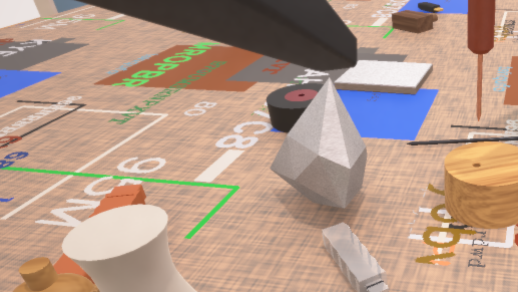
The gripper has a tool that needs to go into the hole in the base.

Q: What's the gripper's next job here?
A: It's lined up and straight, so guide it straight in.

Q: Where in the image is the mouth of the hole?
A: (476, 164)

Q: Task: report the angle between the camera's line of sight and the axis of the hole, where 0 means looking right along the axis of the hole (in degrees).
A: 60.9°

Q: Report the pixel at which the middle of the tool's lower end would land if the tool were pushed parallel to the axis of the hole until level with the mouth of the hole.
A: (477, 164)

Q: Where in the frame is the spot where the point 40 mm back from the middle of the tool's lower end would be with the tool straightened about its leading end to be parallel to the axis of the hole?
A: (481, 18)
